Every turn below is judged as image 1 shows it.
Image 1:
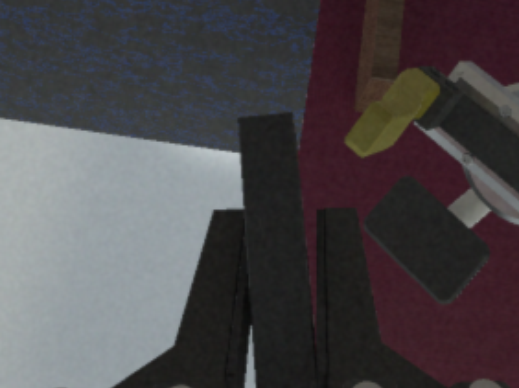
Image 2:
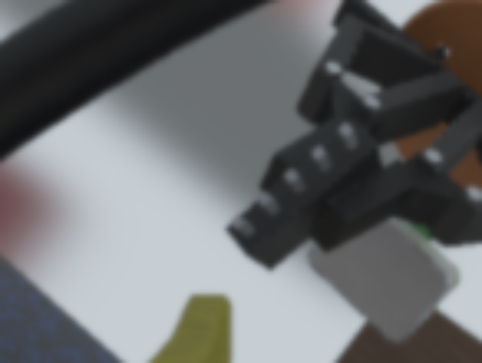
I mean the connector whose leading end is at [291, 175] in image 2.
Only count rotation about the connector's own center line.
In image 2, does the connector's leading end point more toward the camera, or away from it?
Toward

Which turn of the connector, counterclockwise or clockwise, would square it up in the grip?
Clockwise

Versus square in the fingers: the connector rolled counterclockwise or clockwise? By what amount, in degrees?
Counterclockwise, 5.8°
